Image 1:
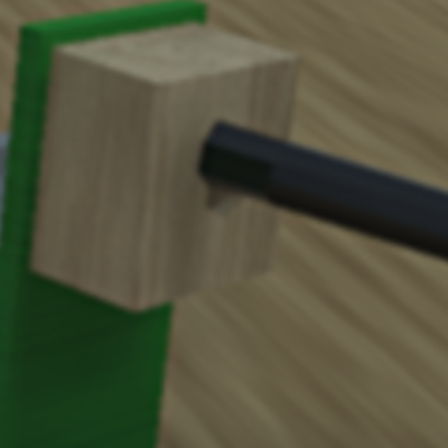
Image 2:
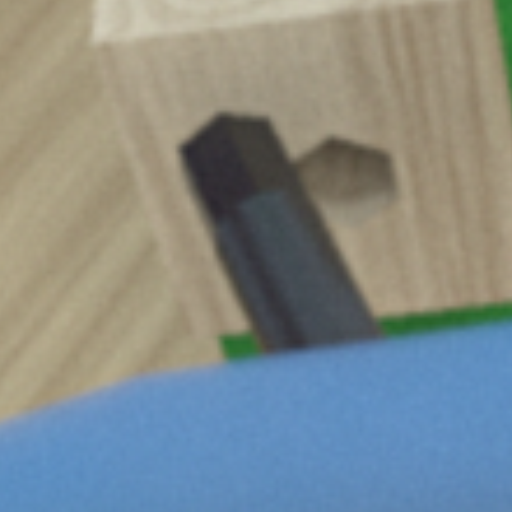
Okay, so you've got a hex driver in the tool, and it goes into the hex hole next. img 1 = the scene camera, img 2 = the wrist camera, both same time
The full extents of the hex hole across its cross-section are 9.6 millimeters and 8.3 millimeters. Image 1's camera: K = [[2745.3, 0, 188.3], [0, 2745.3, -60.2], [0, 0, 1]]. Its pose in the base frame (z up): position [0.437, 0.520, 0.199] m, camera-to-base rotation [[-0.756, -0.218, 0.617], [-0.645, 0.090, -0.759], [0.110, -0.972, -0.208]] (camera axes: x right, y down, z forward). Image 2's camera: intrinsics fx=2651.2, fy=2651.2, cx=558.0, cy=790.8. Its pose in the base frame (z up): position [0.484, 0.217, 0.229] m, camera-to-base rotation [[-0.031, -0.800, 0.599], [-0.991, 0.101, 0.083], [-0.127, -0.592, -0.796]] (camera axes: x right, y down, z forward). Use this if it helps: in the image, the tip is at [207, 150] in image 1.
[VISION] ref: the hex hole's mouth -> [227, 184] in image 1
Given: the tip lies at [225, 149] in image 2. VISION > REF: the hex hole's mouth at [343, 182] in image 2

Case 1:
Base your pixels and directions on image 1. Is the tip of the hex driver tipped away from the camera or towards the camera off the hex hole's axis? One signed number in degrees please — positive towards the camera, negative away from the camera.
21
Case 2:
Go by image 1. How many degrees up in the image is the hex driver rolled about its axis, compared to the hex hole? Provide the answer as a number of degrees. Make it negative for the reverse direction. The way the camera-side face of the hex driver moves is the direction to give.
3
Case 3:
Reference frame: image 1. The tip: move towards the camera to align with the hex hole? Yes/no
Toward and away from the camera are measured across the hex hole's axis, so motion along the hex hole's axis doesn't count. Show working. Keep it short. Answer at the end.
Image 1: tip at [207, 150], hex hole at [227, 184]
Image 2: tip at [225, 149], hex hole at [343, 182]
Let g be the gap along the axis, d the offset away from image 1's camera, and s the offset downward in image 1
s ≈ -3.3 mm
In image 1 it looks -3.9 mm out along the axis: 0.81 g + 0.58 d = -3.9
In image 2 it looks -9.1 mm across the axis (right is positive): 0.99 d - 0.15 s = -9.1
Solving: g = 2.1 mm, d = -9.7 mm
=> No
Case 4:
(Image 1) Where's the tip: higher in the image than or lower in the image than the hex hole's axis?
Higher
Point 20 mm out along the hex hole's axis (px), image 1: [348, 227]
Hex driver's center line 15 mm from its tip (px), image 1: [316, 185]
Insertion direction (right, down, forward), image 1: [-0.76, -0.22, 0.62]
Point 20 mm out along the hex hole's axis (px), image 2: [339, 360]
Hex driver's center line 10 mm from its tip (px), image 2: [268, 235]
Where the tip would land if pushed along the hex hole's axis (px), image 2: [226, 130]
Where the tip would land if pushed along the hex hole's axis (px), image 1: [194, 145]
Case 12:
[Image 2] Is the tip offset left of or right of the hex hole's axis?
Left
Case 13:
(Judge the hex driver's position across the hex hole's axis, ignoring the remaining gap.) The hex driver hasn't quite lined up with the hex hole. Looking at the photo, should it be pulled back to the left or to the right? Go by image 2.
It should be pulled back to the right.
